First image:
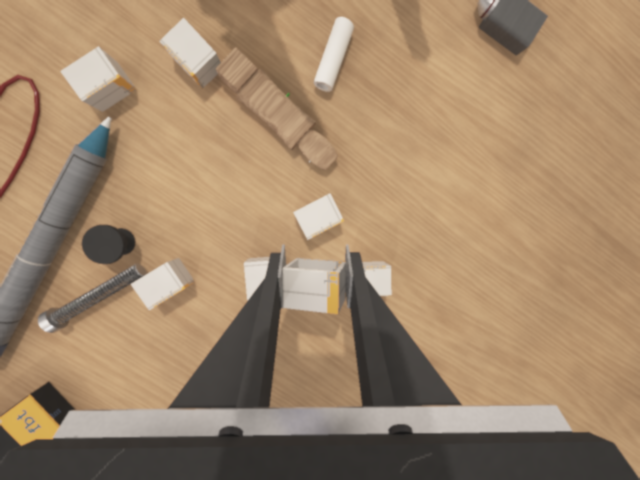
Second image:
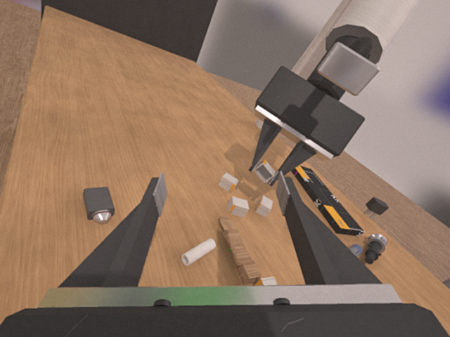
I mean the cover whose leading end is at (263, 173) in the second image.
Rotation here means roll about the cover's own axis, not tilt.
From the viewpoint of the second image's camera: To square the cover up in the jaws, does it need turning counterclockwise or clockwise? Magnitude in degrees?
Counterclockwise, 16°
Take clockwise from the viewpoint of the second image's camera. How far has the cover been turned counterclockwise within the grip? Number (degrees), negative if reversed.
-16
